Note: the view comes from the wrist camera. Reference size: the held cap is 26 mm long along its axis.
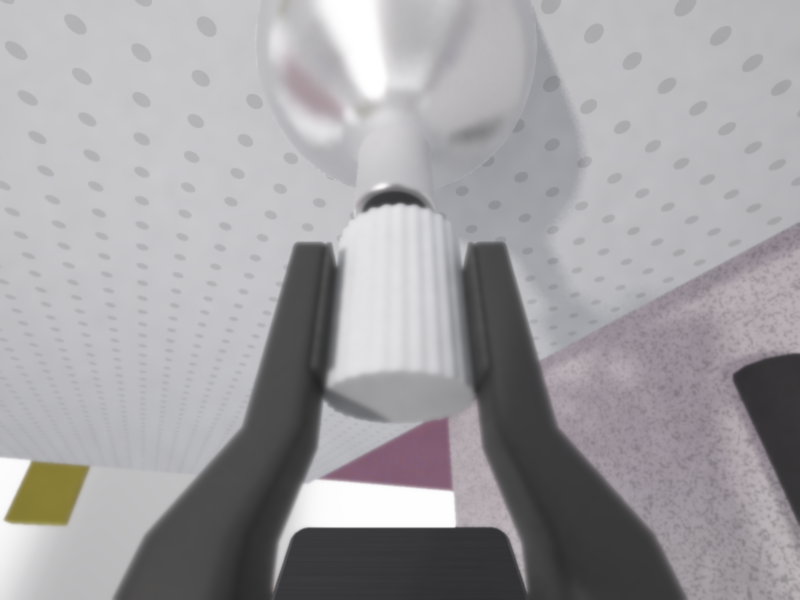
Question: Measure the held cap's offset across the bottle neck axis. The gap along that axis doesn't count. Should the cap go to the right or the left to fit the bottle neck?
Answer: It should go to the left.

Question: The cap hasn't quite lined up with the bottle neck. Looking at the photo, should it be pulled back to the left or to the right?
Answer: It should be pulled back to the left.
